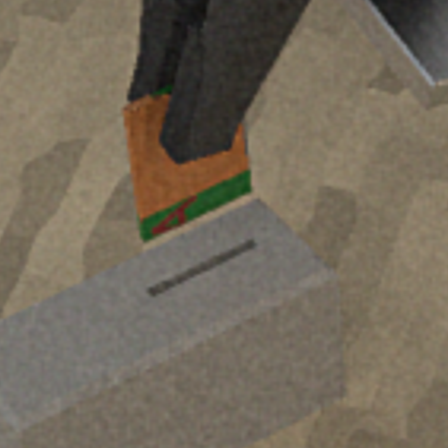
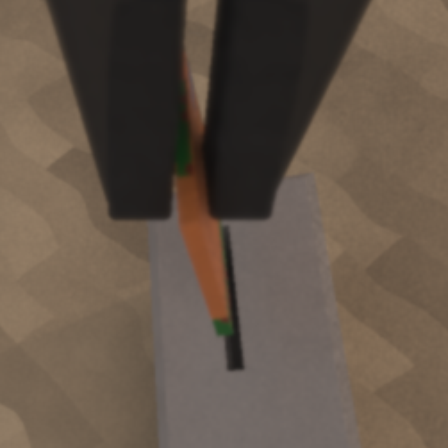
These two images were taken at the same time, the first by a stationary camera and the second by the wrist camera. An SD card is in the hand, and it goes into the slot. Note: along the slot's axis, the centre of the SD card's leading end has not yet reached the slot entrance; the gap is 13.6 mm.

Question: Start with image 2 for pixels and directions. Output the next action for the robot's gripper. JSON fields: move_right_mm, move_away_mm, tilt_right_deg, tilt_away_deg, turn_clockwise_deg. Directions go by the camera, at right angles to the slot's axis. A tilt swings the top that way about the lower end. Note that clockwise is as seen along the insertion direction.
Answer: {"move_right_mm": 0.0, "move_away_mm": -0.1, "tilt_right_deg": 0, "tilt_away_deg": 0, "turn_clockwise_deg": 0}
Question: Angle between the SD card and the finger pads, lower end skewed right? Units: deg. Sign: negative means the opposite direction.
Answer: 13.0
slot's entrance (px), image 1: (202, 267)
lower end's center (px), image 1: (196, 215)
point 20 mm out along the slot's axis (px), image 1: (193, 190)
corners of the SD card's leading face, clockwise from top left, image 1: (139, 237), (246, 187), (252, 192), (145, 243)
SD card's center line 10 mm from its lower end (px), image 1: (191, 175)
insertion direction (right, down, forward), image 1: [0.05, 0.64, 0.76]
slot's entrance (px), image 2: (228, 294)
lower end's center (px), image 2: (217, 255)
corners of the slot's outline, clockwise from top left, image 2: (213, 226), (229, 224), (244, 369), (227, 371)
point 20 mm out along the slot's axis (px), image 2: (211, 235)
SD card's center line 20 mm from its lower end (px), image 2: (197, 183)
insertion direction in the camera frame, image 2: [0.22, 0.48, 0.85]
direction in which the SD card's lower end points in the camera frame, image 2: [0.22, 0.48, 0.85]
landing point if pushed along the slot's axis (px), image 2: (228, 294)
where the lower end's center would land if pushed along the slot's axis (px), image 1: (202, 267)
